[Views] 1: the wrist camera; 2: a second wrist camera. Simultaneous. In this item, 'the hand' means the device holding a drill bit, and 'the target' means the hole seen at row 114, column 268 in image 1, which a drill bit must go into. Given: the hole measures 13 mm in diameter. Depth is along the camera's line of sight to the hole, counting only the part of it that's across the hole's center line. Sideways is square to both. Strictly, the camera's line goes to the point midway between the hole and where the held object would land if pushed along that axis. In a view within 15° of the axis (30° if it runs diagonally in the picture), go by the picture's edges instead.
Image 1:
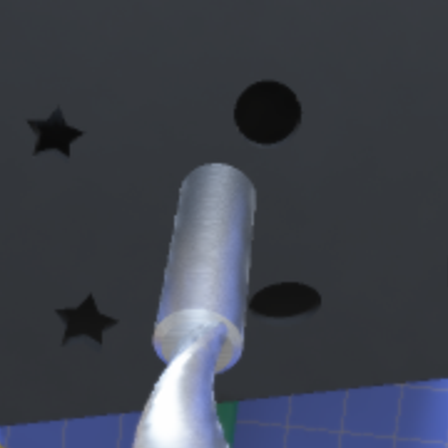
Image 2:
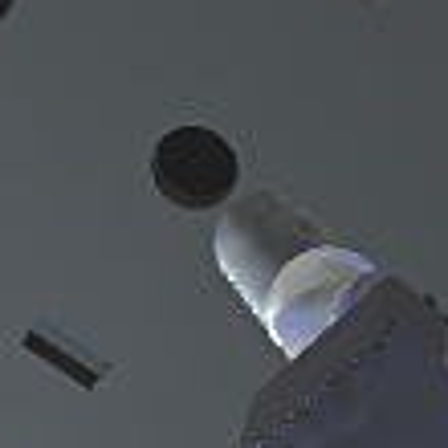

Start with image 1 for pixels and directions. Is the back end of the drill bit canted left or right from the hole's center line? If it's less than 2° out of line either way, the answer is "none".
Left
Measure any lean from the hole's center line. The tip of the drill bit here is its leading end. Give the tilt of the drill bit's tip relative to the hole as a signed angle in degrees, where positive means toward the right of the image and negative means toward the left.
+5°
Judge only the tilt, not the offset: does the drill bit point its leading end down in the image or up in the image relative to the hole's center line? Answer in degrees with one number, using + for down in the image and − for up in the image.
-21
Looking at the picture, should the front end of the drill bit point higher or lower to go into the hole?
lower
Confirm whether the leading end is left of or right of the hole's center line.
Left
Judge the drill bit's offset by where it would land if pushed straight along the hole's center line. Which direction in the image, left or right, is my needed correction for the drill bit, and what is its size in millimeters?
Right, 10.0 mm
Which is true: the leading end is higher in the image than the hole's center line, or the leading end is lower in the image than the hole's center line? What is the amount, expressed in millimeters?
Lower, 9.4 mm
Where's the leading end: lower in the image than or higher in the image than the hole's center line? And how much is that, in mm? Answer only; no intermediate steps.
Lower, 9.4 mm
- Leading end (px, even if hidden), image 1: (218, 191)
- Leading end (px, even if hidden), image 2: (261, 239)
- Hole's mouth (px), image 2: (194, 168)
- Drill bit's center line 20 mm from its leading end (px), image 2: (291, 270)
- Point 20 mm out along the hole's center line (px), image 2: (168, 221)
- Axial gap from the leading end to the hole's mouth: 26.7 mm
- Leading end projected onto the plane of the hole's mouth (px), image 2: (286, 167)
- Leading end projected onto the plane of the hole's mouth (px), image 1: (216, 164)
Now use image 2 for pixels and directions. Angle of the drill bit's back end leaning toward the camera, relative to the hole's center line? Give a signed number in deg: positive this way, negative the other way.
19
